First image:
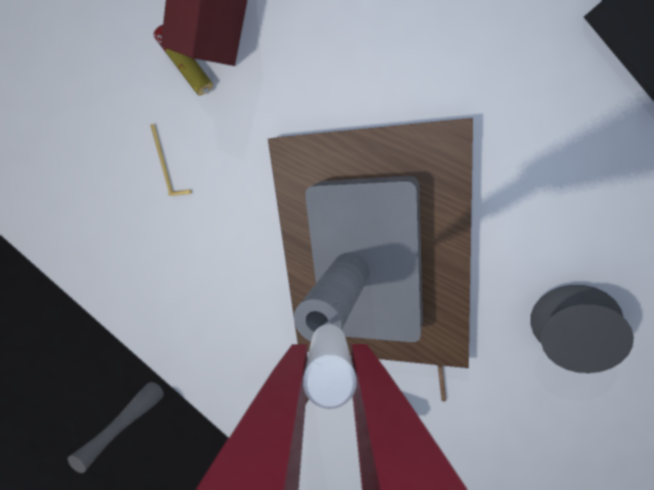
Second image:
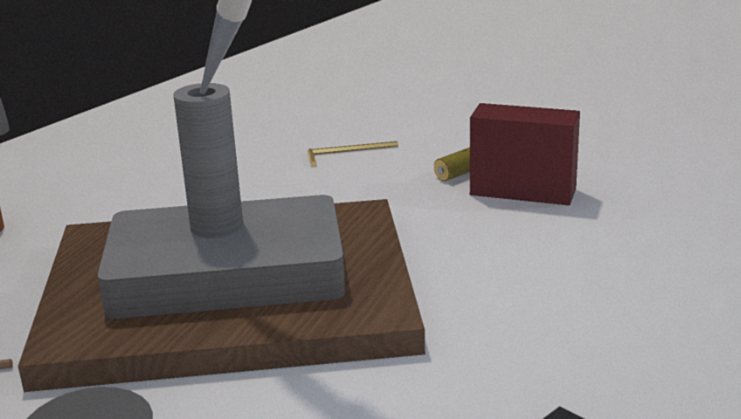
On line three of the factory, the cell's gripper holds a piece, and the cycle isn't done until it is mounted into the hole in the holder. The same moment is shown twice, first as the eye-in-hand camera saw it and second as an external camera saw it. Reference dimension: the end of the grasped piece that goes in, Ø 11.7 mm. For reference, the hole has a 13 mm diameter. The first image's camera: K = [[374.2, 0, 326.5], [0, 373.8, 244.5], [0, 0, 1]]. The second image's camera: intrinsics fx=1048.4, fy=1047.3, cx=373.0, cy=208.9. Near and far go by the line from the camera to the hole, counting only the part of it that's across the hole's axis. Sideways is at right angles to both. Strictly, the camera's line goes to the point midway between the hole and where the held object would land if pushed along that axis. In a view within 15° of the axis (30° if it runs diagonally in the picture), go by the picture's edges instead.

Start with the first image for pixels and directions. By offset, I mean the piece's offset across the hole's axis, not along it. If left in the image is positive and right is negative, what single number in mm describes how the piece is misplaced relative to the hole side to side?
-5.2 mm

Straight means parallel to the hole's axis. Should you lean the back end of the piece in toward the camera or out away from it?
away

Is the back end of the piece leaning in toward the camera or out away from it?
toward

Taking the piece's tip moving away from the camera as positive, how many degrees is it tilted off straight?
29.1°

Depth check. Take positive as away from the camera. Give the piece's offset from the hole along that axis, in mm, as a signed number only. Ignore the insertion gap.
-4.5

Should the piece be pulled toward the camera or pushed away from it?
pushed

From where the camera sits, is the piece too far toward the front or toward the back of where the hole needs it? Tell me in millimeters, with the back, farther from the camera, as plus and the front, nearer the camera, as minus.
-4.5 mm

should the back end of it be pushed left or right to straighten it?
left

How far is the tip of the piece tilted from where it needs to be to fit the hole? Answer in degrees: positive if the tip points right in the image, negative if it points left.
-3.7°

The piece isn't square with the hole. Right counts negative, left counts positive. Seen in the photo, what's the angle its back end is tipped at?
-3.7°
